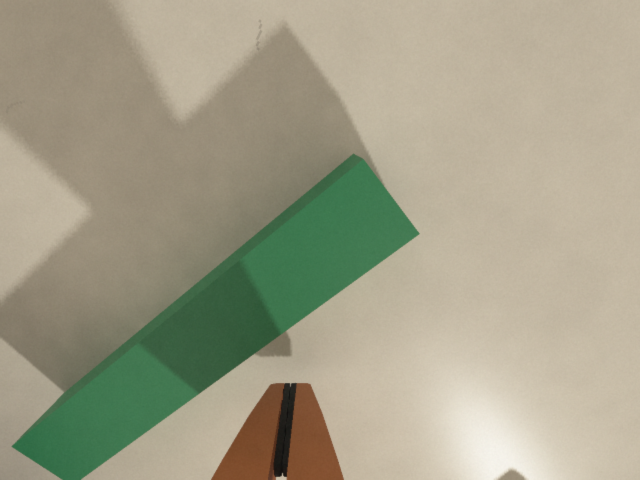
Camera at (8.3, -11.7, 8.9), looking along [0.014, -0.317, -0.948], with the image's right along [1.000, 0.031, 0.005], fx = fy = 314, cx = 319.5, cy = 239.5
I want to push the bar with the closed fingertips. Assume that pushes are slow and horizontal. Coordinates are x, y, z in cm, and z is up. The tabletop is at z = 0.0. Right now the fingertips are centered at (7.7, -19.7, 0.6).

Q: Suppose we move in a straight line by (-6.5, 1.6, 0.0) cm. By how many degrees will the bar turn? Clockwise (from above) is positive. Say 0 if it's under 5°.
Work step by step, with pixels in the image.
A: The push goes from (291, 387) to (84, 342).
In the image, it goes mostly left.
The center of mass is at (203, 330). Projected to the push's height, it's at (208, 322).
The push's line passes below the center of mass.
Pushing left, below the center of mass, turns it clockwise.
Answer: 27
